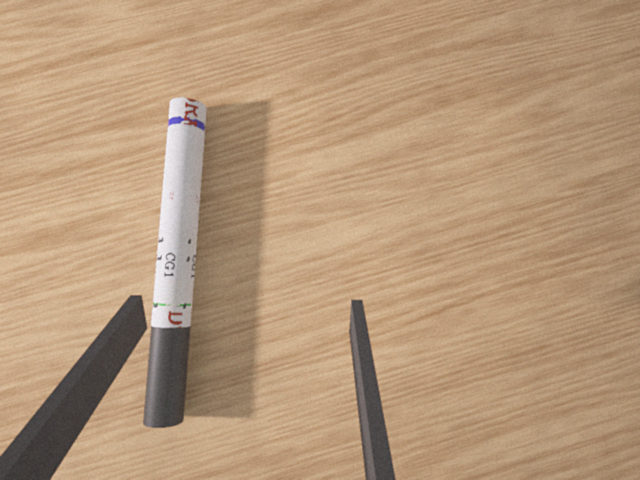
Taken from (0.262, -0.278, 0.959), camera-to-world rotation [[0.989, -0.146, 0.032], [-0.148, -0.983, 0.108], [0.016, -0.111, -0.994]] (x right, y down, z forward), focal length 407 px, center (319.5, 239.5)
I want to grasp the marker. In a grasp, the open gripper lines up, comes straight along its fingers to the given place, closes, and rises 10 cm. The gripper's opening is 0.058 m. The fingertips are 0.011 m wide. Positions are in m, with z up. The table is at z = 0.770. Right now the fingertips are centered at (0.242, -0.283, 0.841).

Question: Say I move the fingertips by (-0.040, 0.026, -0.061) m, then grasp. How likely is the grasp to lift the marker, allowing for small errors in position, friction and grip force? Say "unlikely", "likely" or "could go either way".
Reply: likely

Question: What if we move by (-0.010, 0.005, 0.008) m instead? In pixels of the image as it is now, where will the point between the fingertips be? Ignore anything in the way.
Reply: (204, 302)

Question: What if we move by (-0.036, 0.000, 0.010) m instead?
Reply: (103, 336)

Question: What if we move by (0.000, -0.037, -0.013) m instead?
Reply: (270, 429)

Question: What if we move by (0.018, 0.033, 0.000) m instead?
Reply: (294, 189)

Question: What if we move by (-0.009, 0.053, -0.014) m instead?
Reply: (208, 154)

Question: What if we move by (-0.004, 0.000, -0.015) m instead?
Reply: (243, 311)

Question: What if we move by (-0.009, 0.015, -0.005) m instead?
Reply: (215, 264)

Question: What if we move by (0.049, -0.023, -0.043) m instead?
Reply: (398, 345)
